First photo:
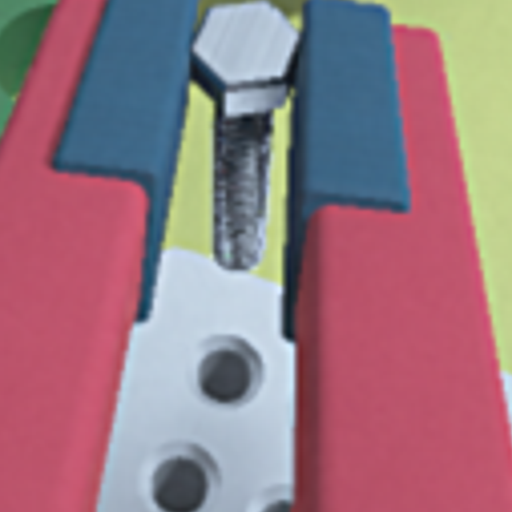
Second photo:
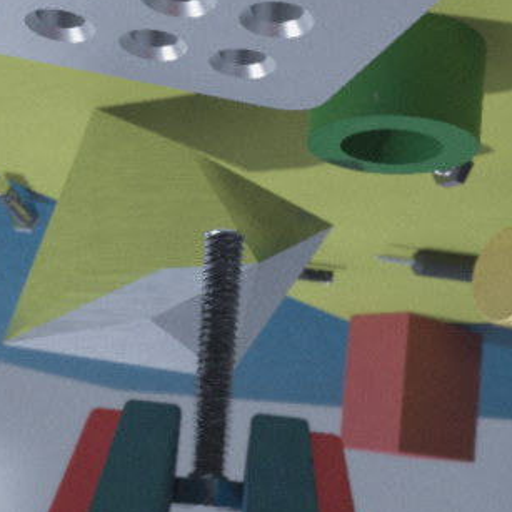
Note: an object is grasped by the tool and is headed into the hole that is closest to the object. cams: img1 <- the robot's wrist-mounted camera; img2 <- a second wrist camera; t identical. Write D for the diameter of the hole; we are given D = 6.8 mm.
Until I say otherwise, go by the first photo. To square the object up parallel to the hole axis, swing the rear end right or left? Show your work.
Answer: Tip at (237, 249)
30 mm back along its center line: (244, 97)
If it were straight, that would be at (254, 95)
The difference has a component of 10.0 px left
At about 10.74 px/mm, that's 10.0 / 10.74 = 0.9 mm
Its rear end leans asin(0.9 / 30) = 2° that way, so its tip points right
=> right
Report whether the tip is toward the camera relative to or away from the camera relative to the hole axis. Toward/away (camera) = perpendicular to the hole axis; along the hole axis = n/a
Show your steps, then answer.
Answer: The first photo: tip at (237, 249), hole at (225, 371)
The second photo: tip at (225, 233), hole at (242, 63)
Let g be the gap along the axis, d the offset away from the first photo's camera, and s the offset to the right in the first photo
s ≈ 0.0 mm
In the first photo it looks 12.7 mm out along the axis: 0.4 g + 0.92 d = 12.7
In the second photo it looks 23.1 mm out along the axis: 0.91 g + 0.41 d = 23.1
Solving: g = 23.8 mm, d = 3.4 mm
=> away
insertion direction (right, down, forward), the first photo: [-0.03, 0.66, 0.75]
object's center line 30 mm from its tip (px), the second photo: (210, 444)
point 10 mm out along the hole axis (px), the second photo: (235, 132)
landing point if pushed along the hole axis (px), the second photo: (241, 74)
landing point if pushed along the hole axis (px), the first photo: (228, 342)
